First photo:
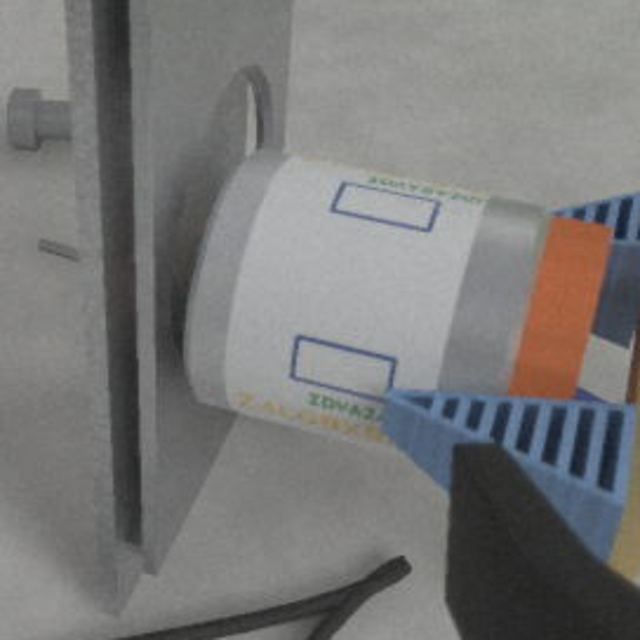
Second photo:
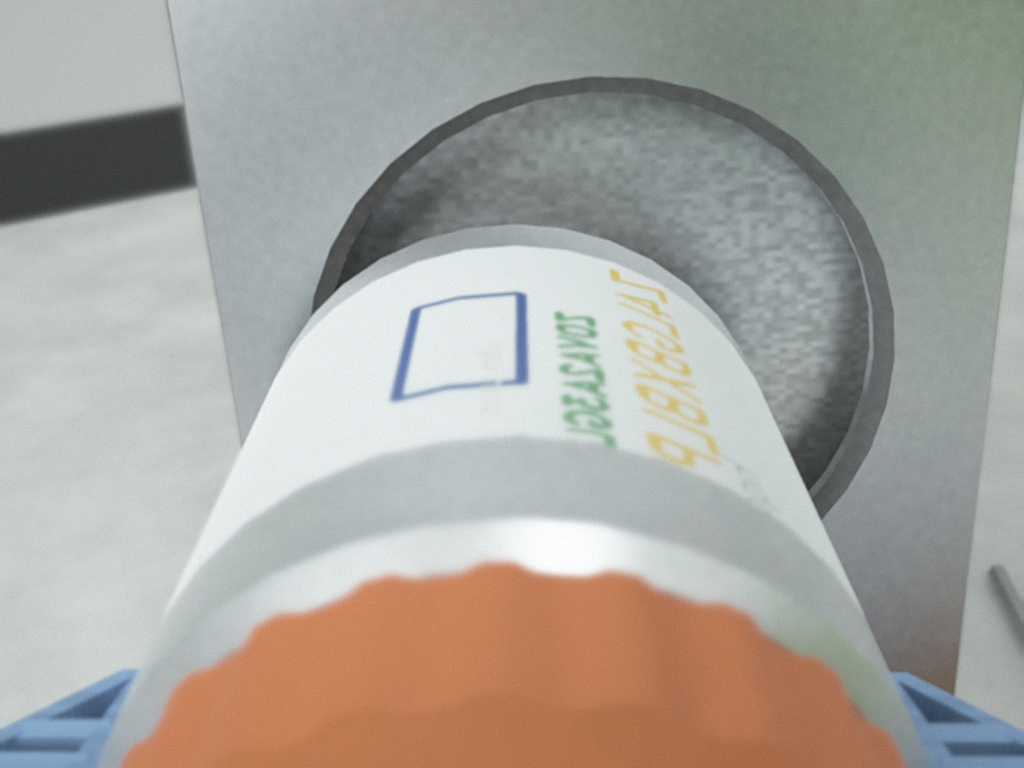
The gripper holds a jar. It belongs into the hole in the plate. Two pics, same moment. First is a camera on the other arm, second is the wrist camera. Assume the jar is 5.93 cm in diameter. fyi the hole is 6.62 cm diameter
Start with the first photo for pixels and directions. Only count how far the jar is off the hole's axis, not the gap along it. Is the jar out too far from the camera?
No
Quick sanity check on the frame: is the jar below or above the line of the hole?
Below
